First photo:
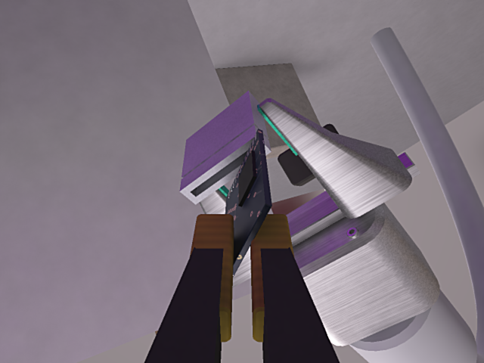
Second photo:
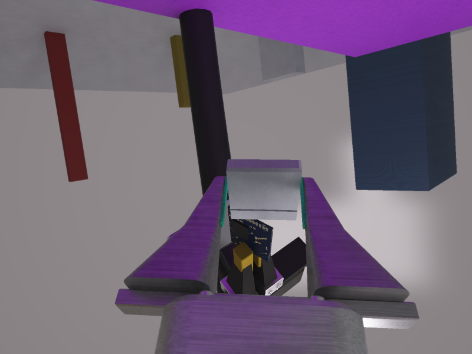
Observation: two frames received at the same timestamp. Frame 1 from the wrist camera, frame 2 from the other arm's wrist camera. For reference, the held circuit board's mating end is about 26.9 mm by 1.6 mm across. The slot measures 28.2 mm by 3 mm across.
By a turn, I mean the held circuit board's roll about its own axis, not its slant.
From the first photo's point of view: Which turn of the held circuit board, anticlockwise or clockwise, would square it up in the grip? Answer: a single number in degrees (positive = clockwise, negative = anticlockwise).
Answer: -22.3
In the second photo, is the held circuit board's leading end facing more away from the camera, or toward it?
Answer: toward
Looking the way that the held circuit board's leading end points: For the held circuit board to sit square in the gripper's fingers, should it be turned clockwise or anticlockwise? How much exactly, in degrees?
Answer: anticlockwise, 22.3 degrees
